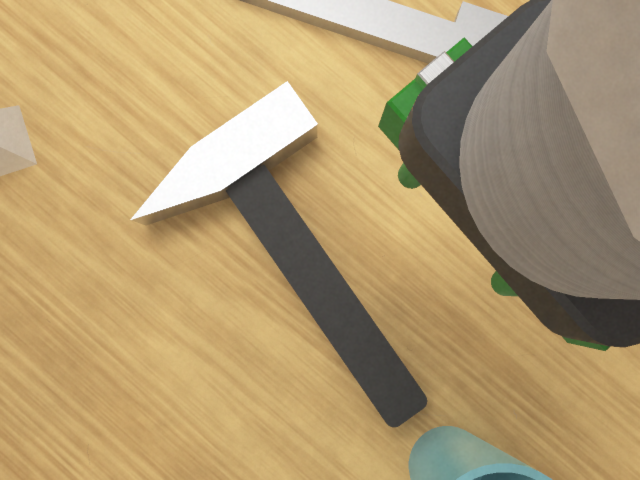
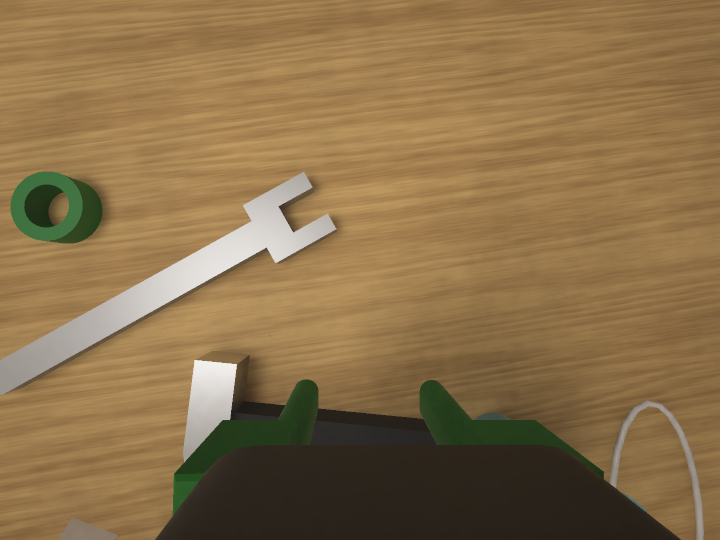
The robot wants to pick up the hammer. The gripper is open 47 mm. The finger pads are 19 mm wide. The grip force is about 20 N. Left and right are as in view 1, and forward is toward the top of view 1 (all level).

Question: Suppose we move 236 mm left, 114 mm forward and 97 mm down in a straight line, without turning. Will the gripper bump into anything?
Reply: No
